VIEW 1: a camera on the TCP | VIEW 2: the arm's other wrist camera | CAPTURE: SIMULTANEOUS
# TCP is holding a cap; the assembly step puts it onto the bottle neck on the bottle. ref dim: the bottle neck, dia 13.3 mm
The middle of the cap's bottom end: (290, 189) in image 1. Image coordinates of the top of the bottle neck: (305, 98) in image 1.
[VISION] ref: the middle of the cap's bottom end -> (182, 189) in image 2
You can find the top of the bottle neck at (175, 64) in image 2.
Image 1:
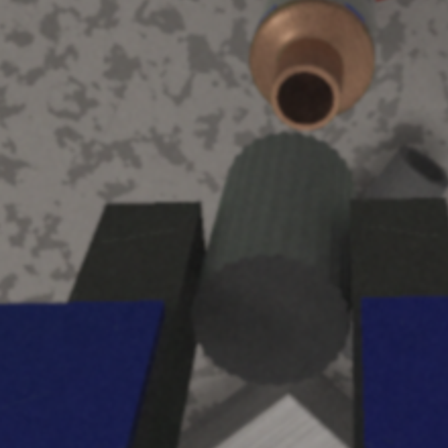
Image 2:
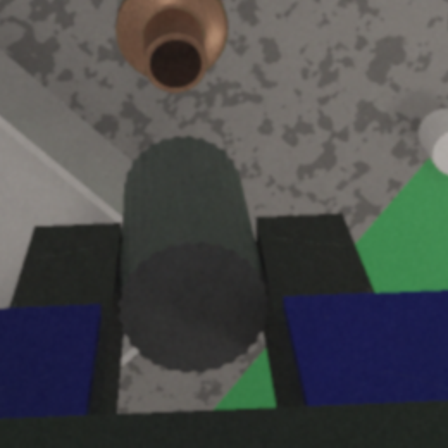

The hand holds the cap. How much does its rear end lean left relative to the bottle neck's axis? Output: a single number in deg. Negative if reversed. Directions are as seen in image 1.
-0.6

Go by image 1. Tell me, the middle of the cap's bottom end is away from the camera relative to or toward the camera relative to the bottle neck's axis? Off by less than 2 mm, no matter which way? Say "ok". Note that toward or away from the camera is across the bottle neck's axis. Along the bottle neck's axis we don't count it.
Toward

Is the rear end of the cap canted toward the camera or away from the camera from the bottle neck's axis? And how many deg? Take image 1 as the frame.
2.8° away

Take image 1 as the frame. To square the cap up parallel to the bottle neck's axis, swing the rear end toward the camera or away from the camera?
Toward

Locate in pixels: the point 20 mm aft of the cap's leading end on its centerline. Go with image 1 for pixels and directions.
(278, 270)

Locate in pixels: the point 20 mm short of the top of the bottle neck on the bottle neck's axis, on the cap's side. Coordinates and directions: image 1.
(297, 144)

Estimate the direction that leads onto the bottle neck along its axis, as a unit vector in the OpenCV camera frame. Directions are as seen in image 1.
[0.03, -0.34, 0.94]

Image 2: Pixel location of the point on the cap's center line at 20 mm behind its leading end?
(189, 261)

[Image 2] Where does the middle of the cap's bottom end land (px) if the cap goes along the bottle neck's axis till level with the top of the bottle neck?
(172, 79)

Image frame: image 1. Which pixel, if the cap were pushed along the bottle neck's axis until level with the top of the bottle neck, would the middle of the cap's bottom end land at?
(309, 81)

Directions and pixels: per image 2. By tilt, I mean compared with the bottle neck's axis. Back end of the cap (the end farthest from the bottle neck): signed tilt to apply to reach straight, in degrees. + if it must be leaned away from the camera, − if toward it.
2.9°

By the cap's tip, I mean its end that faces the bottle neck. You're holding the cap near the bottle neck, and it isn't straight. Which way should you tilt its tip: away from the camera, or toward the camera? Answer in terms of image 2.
toward
